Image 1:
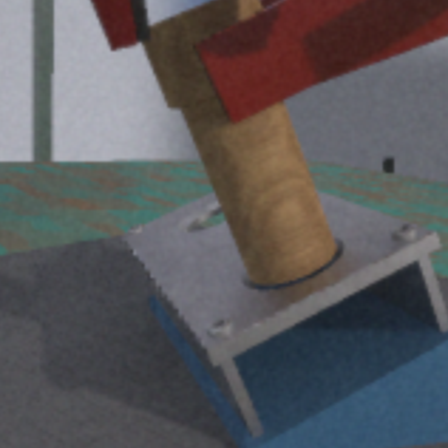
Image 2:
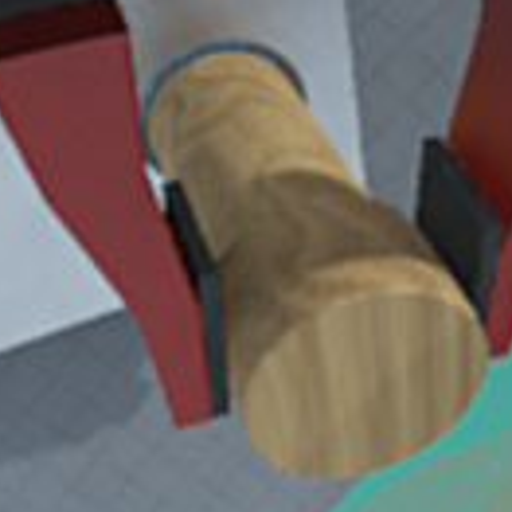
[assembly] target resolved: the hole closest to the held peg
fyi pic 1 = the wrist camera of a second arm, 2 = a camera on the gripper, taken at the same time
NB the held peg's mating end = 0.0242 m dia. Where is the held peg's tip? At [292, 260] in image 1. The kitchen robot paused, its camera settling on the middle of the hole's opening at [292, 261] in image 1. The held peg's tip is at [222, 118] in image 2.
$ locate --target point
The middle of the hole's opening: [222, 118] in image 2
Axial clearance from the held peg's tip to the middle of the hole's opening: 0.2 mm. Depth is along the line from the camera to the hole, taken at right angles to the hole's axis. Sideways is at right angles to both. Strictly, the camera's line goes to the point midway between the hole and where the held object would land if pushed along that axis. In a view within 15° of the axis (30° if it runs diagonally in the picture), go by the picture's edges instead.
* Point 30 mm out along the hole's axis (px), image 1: [252, 157]
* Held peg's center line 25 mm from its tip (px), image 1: [259, 174]
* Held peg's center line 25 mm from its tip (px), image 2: [265, 194]
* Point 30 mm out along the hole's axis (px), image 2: [275, 211]
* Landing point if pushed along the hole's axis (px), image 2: [222, 118]
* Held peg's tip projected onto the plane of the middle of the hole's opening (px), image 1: [292, 261]
